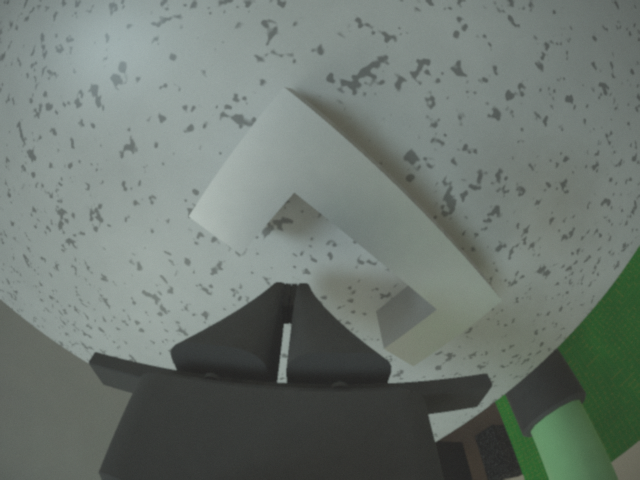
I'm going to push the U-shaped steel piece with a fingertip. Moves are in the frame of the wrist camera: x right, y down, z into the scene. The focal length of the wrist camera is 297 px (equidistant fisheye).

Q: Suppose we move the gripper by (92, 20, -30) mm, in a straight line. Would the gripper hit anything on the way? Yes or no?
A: No

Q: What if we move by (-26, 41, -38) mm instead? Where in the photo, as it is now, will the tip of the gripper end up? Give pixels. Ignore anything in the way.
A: (212, 418)

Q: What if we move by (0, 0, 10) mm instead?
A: (294, 288)
